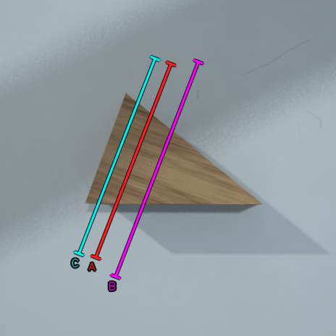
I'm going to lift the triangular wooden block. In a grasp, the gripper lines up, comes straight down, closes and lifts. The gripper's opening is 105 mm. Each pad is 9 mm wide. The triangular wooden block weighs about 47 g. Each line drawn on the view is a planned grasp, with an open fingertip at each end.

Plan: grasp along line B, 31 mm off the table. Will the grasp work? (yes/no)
yes
